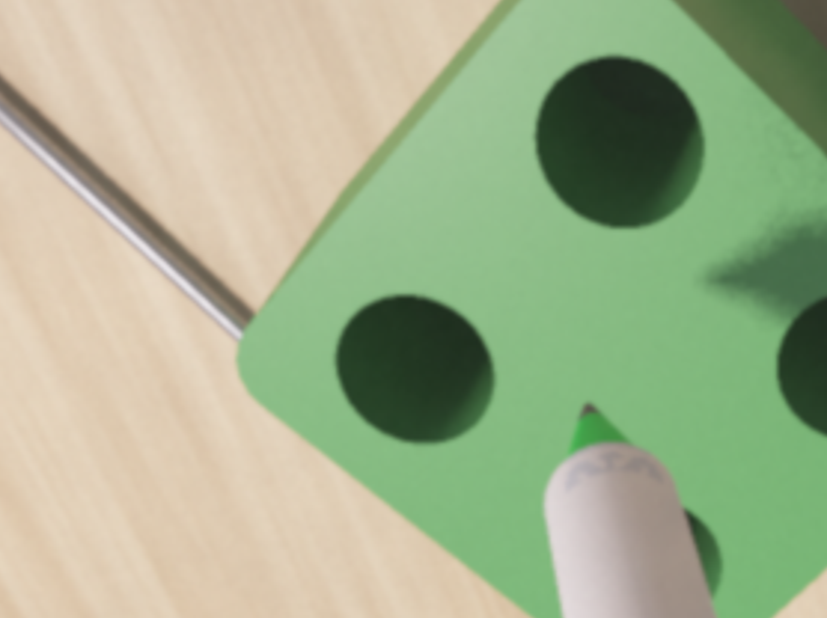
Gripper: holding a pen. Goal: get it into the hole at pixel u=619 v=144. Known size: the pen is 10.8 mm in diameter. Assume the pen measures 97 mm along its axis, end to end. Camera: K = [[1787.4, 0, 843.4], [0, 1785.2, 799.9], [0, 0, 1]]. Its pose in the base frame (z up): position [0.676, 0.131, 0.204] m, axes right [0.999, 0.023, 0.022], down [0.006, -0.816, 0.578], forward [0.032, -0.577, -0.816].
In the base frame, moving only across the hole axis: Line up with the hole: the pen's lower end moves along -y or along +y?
+y
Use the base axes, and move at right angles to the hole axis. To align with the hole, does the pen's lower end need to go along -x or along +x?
+x
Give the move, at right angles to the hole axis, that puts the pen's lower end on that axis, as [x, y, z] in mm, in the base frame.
[1.2, 15.1, 0.0]
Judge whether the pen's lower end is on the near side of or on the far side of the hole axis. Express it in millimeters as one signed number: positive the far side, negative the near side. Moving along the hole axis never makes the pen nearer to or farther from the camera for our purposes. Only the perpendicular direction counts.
+15
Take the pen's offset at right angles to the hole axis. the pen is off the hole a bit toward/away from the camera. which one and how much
away, 15 mm
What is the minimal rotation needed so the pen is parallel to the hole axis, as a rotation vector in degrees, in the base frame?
[-1, -11, 0]
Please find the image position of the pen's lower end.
(588, 408)
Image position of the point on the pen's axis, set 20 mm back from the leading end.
(613, 508)
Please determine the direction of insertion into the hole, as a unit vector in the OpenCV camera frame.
[-0.02, -0.58, 0.82]
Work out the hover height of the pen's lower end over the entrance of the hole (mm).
29
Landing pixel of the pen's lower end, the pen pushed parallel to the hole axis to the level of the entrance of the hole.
(615, 294)
